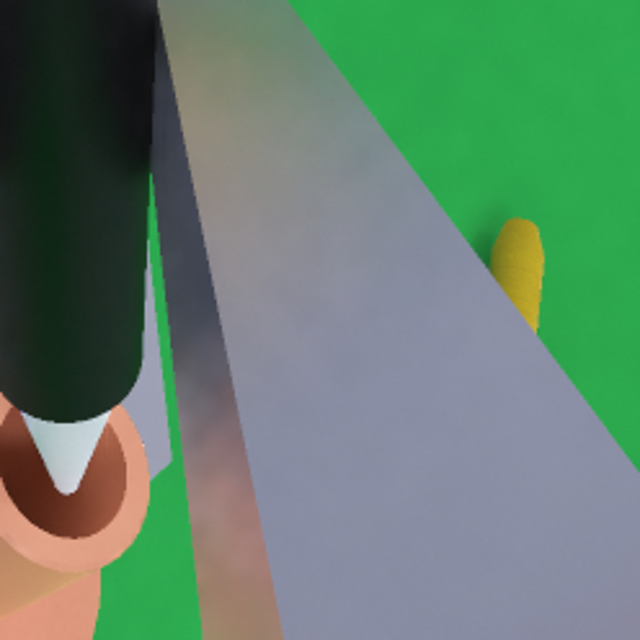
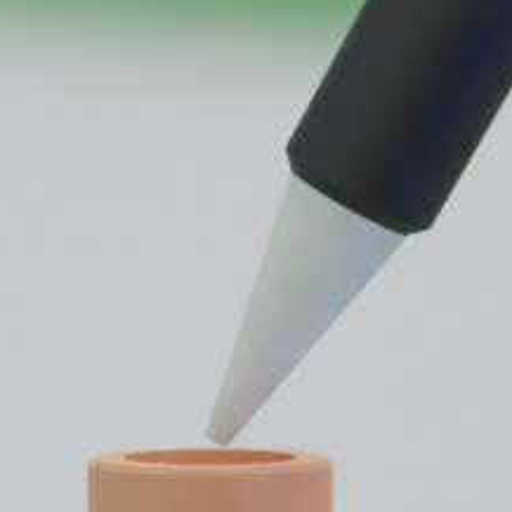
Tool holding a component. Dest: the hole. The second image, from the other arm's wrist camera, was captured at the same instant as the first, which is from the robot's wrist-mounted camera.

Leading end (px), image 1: [66, 483]
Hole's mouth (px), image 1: [62, 462]
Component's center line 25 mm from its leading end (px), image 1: [64, 303]
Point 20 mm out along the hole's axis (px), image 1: [206, 374]
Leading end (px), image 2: [216, 439]
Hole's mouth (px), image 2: [210, 456]
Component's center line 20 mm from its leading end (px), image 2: [366, 172]
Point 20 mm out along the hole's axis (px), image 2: [209, 145]
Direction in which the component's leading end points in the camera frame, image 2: [-0.47, 0.84, 0.26]
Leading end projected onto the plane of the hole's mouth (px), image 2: [216, 454]
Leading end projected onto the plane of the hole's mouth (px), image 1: [60, 487]
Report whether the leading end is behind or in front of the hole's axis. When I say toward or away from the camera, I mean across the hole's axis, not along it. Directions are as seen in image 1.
In front
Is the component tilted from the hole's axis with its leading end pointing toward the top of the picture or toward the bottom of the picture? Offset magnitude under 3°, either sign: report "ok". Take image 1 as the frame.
Down
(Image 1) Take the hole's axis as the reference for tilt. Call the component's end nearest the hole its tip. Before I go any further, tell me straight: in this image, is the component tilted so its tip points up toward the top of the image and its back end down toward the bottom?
No
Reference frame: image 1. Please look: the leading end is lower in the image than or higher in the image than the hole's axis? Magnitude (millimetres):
1 mm lower
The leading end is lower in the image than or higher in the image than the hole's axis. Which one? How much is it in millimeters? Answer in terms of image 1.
1 mm lower
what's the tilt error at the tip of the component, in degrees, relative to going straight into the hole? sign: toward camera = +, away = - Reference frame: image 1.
-21°
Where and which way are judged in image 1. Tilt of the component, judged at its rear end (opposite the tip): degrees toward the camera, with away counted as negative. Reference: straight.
21°
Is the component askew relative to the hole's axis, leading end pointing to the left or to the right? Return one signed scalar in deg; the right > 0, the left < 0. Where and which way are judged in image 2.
-28
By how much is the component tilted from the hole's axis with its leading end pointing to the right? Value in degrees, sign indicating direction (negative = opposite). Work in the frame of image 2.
-28
